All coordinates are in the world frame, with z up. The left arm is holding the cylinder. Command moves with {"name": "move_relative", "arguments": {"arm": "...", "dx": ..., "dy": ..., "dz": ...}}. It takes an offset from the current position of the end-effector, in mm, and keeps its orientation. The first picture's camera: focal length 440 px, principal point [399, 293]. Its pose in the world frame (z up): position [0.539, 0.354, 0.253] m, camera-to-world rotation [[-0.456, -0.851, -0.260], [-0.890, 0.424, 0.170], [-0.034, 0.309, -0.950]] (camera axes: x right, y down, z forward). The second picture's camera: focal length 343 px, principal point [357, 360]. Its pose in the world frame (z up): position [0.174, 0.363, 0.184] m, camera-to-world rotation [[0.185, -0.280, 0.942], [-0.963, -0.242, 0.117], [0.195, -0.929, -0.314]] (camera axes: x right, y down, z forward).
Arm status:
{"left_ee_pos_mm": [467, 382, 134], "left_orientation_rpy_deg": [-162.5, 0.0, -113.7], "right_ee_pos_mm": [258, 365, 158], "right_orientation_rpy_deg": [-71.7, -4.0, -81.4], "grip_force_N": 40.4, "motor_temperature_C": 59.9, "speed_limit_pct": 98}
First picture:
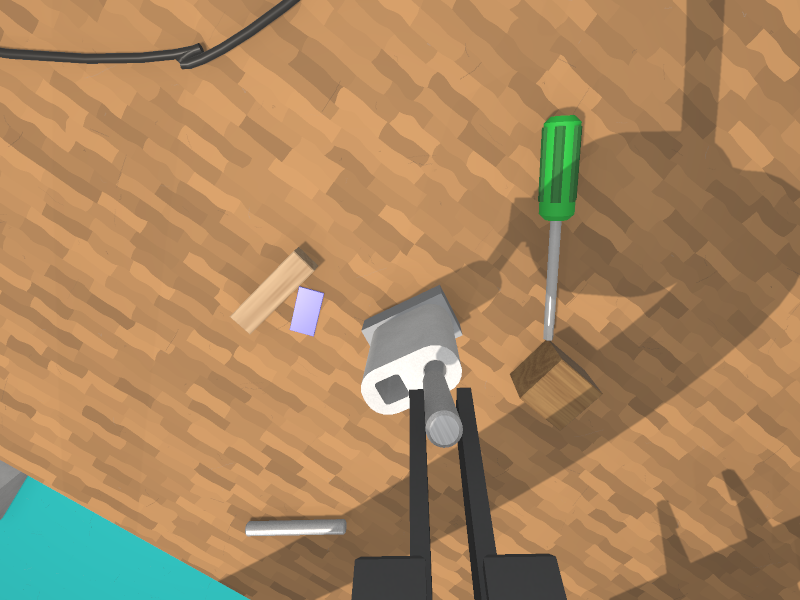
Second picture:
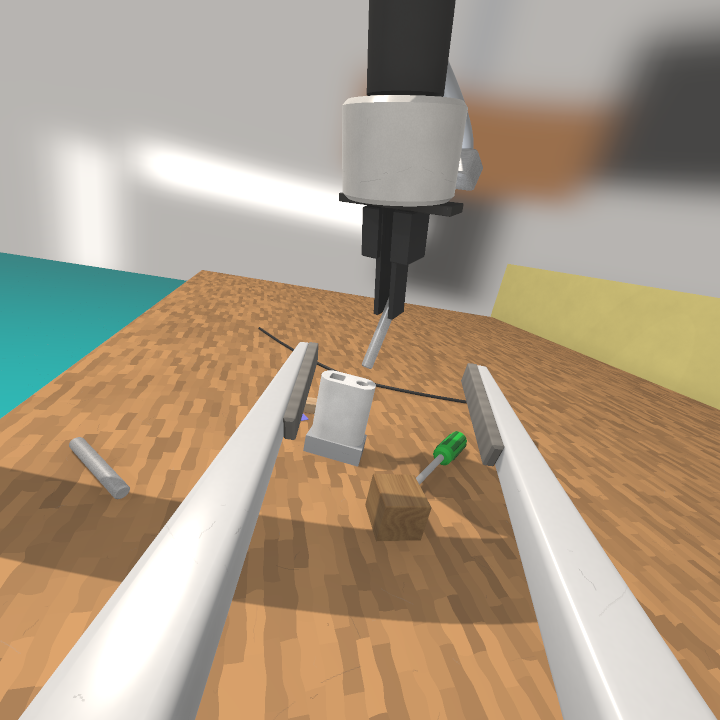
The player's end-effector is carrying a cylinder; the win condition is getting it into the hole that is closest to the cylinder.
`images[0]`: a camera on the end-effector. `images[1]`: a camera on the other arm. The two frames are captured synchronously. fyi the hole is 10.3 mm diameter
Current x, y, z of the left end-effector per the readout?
[467, 382, 134]
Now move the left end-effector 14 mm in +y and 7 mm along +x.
{"name": "move_relative", "arguments": {"arm": "left", "dx": 7, "dy": 14, "dz": 0}}
